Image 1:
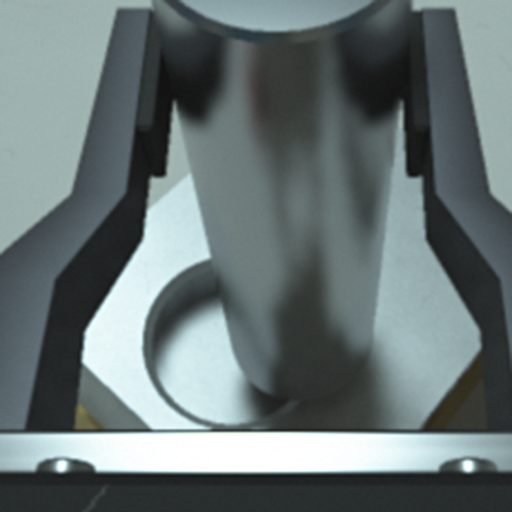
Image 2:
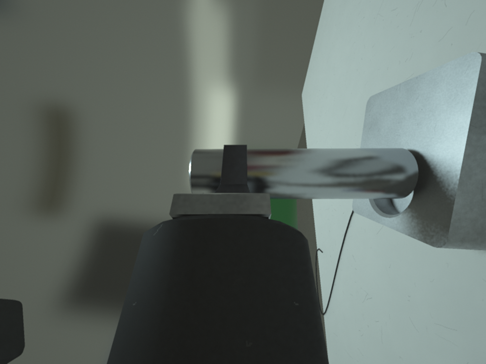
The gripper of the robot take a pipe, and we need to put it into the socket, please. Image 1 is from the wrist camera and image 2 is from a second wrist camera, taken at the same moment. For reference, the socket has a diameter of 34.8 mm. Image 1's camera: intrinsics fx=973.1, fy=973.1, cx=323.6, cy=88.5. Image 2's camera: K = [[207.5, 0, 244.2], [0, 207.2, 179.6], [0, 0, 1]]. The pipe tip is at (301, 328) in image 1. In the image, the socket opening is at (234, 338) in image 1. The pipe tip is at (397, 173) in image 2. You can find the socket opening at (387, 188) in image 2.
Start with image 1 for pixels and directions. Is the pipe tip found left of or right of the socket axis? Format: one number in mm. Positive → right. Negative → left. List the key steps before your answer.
Tip at (301, 328), socket at (234, 338)
Gap along the axis ≈ 3.2 mm
Pushed straight in, it lands at (299, 334)
Its miss has a component of 63.8 px right
Scale that way ≈ 4.65 px/mm
Offset = 63.8 / 4.65 = 13.7 mm
Answer: 13.7
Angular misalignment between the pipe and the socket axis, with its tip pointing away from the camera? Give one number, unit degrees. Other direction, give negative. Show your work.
If it were straight, the pipe would be seen about 22° from end-on
It's seen about 20° from end-on
Its rear end leans 22 - 20 = 2° toward the camera, so its tip points away from the camera
Answer: 2
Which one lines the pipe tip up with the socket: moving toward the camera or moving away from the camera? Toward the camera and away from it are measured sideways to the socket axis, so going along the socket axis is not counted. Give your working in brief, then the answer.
Image 1: tip at (301, 328), socket at (234, 338)
Image 2: tip at (397, 173), socket at (387, 188)
Let g be the gap along the axis, d the offset away from image 1's camera, and s the offset to the right in image 1
s ≈ 13.7 mm
In image 1 it looks 3.5 mm out along the axis: 0.35 g + 0.93 d - 0.08 s = 3.5
In image 2 it looks -4.3 mm out along the axis: 0.77 g + 0.28 d - 0.57 s = -4.3
Solving: g = 3.2 mm, d = 3.7 mm
Answer: toward
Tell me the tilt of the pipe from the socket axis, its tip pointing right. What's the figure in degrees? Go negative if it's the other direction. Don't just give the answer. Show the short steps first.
Tip at (301, 328)
50 mm back along its center line: (295, 224)
If it were straight, that would be at (330, 220)
The difference has a component of 33.8 px left
At about 5.84 px/mm, that's 33.8 / 5.84 = 5.8 mm
Its rear end leans asin(5.8 / 50) = 7° that way, so its tip points right
Answer: 7
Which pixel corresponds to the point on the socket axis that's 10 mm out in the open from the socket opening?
(236, 320)
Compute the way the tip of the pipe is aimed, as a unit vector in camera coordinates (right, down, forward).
[0.00, 0.56, 0.83]
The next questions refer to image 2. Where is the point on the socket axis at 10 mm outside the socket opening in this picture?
(373, 187)
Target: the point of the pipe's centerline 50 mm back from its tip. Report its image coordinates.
(315, 173)
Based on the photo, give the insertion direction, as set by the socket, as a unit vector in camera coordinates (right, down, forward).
[0.99, 0.08, 0.08]
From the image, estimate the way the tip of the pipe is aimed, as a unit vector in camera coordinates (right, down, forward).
[1.00, 0.00, -0.01]
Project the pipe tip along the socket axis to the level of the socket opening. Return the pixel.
(402, 173)
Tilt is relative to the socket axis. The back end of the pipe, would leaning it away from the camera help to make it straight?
No
